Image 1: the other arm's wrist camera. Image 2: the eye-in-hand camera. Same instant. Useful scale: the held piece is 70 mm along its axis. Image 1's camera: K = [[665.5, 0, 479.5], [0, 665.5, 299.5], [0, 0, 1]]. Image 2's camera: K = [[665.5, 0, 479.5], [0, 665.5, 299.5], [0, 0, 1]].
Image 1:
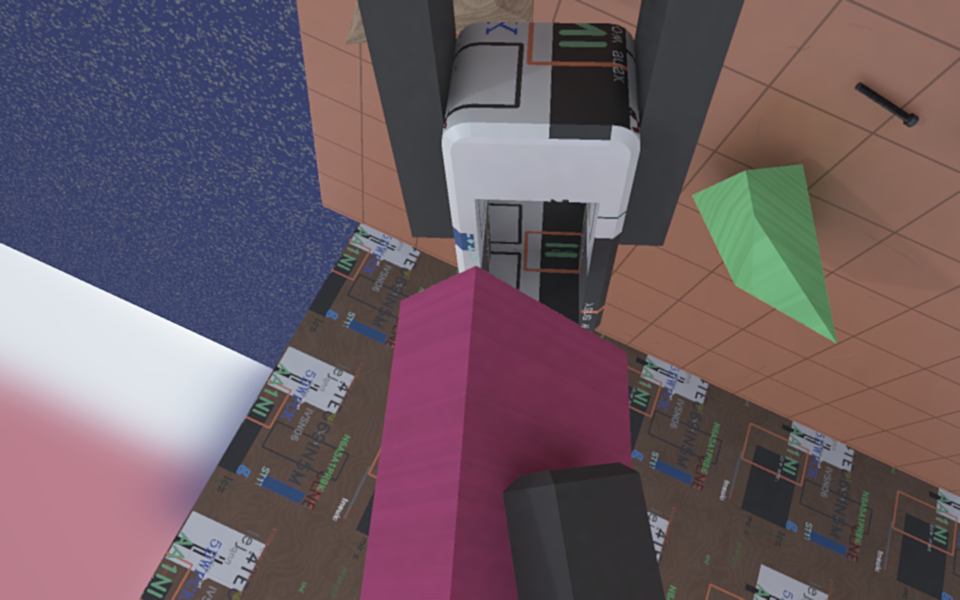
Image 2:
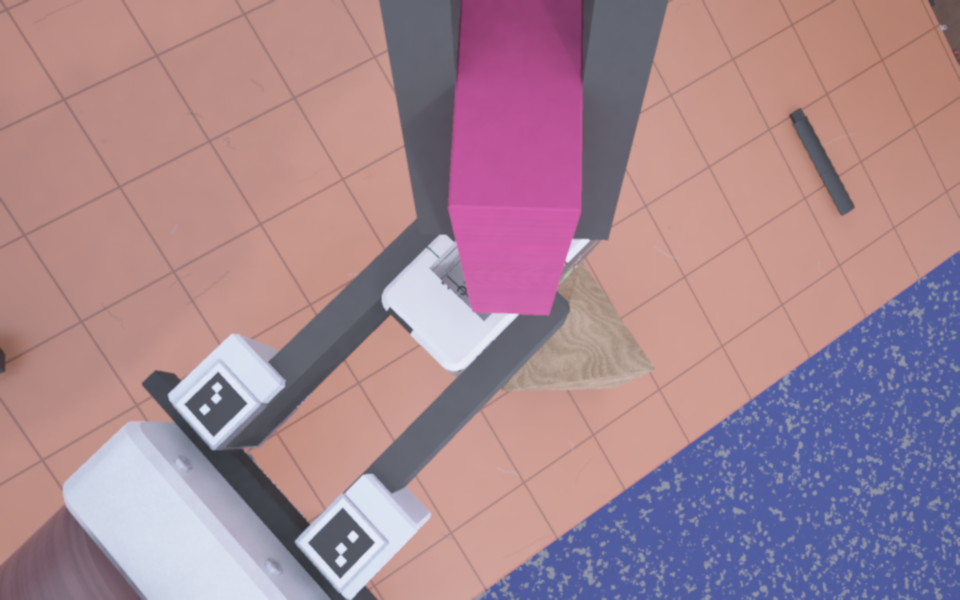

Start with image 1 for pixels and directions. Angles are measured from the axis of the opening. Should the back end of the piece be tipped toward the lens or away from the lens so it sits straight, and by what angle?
Toward the lens, 2.0°
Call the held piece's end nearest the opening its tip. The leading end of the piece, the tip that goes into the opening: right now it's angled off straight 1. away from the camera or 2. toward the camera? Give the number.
2
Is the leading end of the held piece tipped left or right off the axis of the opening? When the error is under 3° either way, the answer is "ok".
ok
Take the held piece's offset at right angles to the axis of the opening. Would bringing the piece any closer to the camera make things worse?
Yes
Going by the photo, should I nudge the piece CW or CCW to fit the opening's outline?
Nudge it 42.1° CW.
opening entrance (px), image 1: (533, 271)
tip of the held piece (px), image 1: (519, 326)
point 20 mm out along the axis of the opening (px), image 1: (529, 365)
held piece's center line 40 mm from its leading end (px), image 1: (510, 561)
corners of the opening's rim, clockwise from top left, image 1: (474, 198), (600, 202), (578, 327), (484, 322)
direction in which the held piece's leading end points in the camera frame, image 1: [0.06, -0.88, 0.48]
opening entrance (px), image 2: (512, 237)
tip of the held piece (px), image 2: (513, 233)
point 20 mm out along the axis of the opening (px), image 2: (512, 213)
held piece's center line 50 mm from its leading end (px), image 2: (516, 140)
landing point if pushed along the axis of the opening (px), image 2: (513, 248)
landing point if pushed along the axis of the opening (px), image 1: (522, 265)
